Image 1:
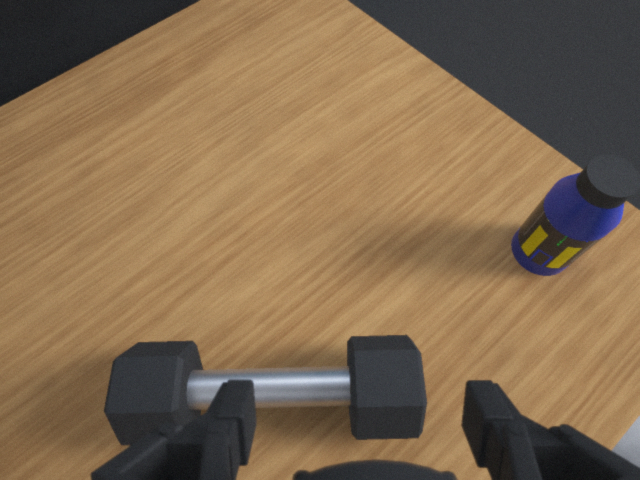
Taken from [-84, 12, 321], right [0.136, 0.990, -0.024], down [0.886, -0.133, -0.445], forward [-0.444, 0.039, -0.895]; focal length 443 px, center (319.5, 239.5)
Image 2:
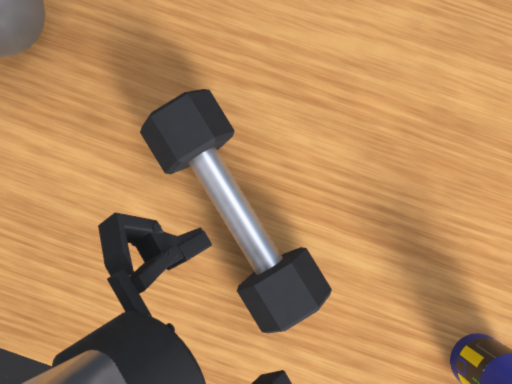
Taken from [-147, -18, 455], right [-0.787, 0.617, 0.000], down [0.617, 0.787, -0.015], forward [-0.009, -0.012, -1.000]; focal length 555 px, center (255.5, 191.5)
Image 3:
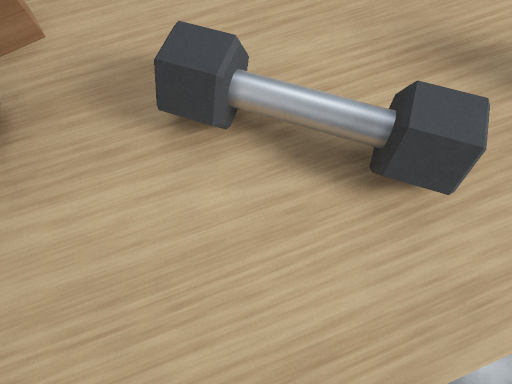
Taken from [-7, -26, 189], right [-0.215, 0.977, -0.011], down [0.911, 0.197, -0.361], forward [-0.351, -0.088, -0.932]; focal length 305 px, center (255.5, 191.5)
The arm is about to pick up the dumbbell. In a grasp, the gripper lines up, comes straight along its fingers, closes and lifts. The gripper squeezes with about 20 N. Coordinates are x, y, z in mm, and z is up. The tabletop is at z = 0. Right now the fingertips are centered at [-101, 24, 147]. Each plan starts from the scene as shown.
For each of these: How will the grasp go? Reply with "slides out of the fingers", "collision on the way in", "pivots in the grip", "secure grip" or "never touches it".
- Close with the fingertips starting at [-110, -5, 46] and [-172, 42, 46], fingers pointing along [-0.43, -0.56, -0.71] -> slides out of the fingers
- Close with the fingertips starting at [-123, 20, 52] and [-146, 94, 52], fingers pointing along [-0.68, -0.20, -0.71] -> slides out of the fingers
